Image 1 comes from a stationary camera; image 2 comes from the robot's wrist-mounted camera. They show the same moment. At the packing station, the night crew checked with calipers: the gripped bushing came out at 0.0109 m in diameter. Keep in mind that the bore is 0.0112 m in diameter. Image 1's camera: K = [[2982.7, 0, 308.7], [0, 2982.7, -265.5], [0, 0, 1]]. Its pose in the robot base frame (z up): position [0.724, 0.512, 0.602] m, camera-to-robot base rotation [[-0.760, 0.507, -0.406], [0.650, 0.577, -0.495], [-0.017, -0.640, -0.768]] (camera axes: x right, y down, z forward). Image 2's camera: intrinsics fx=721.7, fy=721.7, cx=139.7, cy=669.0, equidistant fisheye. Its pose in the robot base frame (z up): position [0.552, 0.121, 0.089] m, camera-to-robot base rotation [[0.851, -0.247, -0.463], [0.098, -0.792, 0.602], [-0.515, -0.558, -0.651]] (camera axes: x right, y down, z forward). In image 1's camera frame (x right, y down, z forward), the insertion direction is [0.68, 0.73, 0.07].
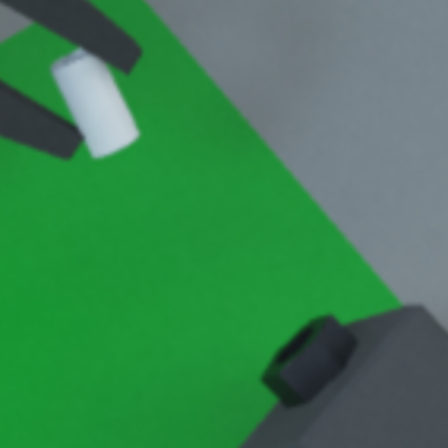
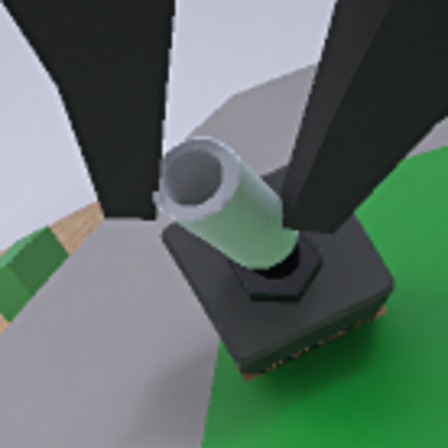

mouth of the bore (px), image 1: [294, 345]
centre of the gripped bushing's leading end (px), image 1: [115, 144]
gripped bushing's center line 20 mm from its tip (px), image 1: [75, 61]
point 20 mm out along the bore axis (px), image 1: [230, 277]
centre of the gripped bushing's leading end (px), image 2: [260, 232]
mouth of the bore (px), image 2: [274, 255]
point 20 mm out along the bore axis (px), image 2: [271, 230]
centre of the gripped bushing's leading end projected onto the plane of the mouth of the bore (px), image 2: [273, 303]
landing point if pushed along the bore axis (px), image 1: [293, 332]

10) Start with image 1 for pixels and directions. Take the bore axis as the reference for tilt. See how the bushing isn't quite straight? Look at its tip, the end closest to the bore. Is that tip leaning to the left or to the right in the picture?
Left

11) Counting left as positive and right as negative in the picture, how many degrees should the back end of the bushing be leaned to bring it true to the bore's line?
17°

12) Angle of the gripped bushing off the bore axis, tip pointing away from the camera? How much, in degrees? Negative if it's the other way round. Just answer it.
5

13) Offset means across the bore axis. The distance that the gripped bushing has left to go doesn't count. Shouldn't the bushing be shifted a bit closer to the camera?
Yes

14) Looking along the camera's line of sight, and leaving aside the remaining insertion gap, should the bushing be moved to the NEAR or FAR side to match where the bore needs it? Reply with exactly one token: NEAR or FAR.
NEAR

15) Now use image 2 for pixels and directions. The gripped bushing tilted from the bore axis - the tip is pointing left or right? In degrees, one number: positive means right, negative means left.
18

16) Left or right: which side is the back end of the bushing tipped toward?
Left
